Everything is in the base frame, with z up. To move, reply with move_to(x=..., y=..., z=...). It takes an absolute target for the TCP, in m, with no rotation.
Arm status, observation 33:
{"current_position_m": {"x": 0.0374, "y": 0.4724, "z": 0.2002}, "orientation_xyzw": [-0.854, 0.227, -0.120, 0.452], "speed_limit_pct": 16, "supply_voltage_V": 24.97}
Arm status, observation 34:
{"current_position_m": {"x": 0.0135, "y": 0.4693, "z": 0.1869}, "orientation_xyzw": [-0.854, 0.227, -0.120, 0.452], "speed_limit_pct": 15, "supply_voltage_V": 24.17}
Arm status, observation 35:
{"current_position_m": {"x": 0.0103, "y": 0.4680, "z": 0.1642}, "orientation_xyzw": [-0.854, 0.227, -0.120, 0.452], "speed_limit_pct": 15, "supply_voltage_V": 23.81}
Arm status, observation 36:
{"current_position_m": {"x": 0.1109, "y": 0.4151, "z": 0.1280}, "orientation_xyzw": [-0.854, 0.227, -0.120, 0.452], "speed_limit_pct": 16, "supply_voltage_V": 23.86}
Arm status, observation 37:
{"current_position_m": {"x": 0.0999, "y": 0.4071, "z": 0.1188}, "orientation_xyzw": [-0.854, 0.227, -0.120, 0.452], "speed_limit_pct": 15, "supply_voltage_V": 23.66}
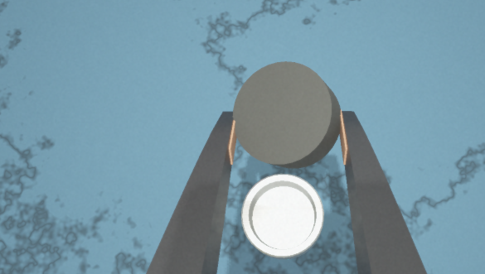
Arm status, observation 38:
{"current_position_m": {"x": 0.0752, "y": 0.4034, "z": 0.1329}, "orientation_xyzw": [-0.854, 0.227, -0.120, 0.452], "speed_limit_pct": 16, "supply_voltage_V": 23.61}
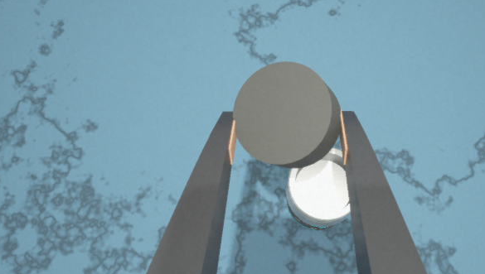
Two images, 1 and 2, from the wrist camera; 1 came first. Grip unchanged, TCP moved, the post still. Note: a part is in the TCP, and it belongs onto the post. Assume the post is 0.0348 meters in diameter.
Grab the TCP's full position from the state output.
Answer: {"x": 0.0752, "y": 0.4034, "z": 0.1329}
